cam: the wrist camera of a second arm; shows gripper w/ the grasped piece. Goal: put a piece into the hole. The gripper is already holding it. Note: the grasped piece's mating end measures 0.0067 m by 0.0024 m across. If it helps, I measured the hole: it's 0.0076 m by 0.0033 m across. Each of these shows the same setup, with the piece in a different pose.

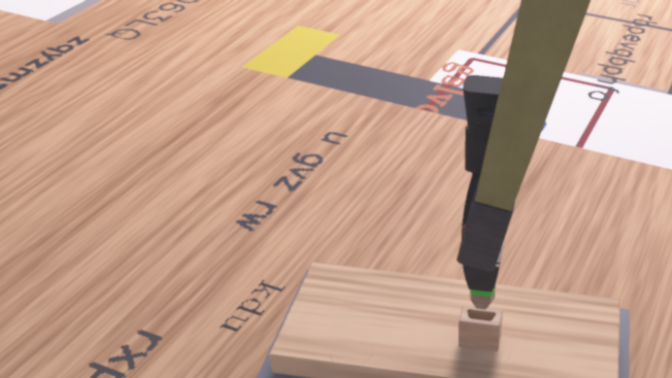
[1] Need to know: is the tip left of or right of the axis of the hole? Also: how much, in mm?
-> 0.0 mm

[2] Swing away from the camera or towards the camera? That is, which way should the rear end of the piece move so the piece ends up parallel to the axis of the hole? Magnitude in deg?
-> 0.0 degrees

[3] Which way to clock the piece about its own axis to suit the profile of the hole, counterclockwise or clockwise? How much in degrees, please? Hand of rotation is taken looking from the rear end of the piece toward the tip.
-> 0.0 degrees

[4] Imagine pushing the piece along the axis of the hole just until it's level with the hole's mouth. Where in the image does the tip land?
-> (480, 315)

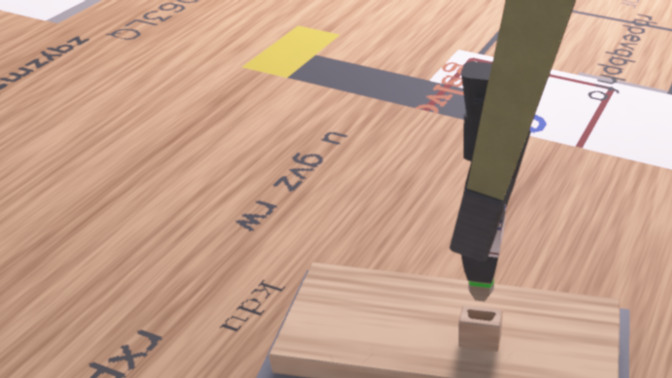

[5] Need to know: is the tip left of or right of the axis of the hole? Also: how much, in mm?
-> left, 0.4 mm

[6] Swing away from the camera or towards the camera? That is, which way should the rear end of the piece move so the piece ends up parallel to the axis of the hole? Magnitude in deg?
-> towards, 0.1 degrees

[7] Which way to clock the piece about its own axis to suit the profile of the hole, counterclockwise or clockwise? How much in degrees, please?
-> 0.0 degrees

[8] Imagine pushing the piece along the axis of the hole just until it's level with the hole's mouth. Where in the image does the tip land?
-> (479, 315)

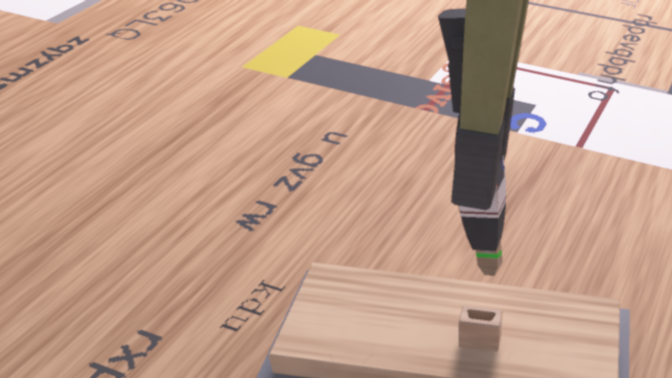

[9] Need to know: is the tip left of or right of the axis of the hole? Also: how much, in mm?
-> right, 1.8 mm

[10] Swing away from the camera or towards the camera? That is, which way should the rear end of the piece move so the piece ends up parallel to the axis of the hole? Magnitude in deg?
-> towards, 9.3 degrees

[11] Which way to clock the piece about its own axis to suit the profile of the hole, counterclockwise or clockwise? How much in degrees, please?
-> counterclockwise, 5.3 degrees

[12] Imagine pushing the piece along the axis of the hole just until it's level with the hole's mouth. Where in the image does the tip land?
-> (487, 314)

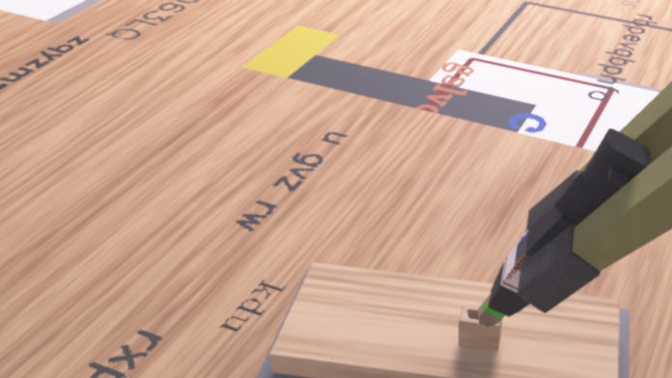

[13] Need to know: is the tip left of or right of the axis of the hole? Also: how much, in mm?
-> right, 0.8 mm

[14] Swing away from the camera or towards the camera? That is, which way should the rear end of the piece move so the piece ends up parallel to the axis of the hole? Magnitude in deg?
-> away, 4.6 degrees

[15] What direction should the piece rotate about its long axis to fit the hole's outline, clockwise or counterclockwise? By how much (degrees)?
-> clockwise, 1.3 degrees

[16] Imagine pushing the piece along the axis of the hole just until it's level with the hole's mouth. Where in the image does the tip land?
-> (483, 328)

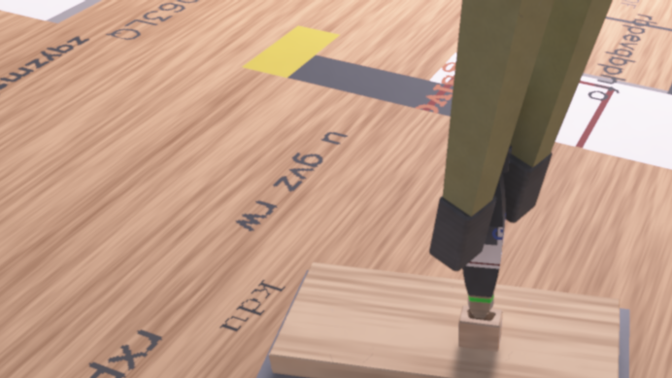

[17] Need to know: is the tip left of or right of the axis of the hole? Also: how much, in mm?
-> left, 0.3 mm

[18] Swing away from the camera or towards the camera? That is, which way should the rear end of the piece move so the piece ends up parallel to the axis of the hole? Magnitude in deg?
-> towards, 6.3 degrees

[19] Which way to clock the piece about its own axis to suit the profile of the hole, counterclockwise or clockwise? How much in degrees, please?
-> clockwise, 2.6 degrees

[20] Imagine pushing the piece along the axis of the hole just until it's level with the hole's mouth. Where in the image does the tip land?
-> (479, 321)

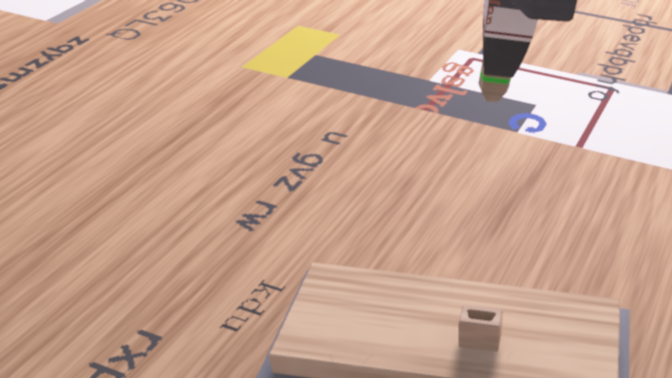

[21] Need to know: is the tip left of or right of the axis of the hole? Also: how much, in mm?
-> right, 0.4 mm

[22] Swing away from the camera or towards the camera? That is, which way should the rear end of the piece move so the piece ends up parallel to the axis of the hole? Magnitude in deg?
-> away, 10.8 degrees

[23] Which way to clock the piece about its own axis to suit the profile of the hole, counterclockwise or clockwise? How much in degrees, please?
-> clockwise, 10.1 degrees

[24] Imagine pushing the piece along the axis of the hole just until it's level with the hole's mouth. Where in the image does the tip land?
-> (483, 303)

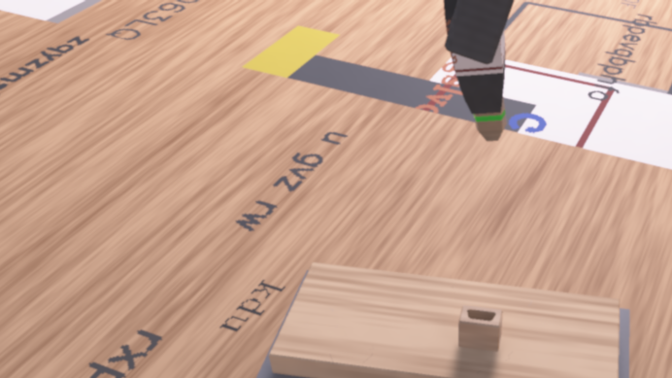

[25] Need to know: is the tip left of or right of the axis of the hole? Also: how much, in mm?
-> right, 1.1 mm

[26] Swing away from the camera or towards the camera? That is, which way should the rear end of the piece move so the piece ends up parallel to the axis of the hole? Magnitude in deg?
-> away, 4.7 degrees

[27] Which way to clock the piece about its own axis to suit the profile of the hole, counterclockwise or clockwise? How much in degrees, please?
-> clockwise, 3.5 degrees

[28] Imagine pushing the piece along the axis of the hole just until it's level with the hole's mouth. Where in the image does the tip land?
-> (484, 317)

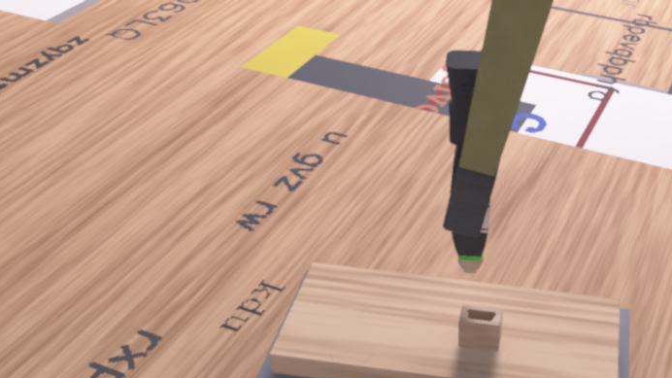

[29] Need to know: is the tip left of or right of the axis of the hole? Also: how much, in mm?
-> left, 3.2 mm

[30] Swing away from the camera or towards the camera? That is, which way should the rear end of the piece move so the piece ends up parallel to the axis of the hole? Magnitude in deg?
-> away, 4.1 degrees

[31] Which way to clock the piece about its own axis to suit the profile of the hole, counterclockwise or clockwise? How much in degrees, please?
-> clockwise, 6.1 degrees

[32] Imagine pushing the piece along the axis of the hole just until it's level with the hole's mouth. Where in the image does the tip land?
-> (469, 284)
